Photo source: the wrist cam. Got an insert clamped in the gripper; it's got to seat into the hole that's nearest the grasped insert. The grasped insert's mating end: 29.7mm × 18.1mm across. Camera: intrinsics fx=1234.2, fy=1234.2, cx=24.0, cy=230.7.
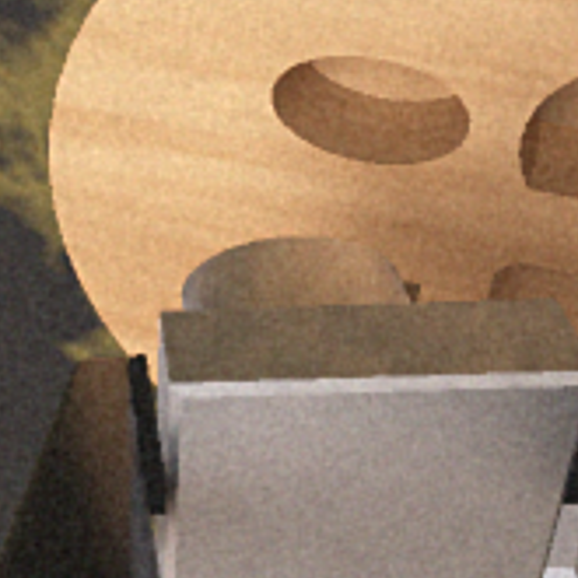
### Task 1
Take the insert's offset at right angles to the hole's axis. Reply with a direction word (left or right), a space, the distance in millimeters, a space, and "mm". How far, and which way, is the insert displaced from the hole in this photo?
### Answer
left 1.1 mm
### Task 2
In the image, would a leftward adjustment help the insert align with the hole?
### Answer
No
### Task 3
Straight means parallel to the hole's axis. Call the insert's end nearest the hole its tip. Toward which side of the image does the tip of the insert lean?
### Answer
Left
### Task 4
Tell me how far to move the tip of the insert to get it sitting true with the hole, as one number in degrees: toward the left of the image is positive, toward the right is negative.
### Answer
-22°
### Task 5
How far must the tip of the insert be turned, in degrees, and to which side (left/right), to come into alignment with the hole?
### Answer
22 degrees, right
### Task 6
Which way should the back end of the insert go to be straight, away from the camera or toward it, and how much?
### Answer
Away from the camera, 12 degrees.
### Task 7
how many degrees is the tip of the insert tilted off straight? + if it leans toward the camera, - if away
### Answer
-12°
